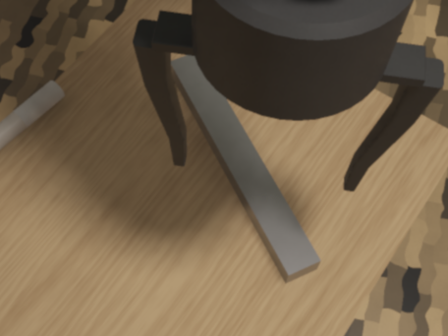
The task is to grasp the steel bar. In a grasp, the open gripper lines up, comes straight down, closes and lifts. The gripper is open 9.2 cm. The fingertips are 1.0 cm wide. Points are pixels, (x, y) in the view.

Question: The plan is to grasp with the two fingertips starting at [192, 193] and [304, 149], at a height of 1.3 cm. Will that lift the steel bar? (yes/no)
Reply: yes
